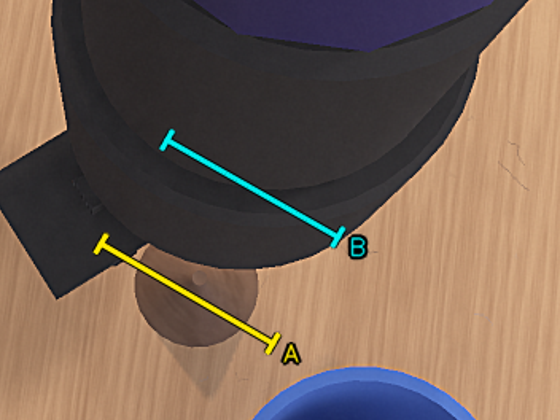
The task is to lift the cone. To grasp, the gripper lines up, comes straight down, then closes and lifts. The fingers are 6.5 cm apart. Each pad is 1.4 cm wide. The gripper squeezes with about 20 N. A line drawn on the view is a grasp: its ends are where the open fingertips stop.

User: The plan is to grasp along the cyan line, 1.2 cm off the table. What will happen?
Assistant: The fingers miss it, and close on air.
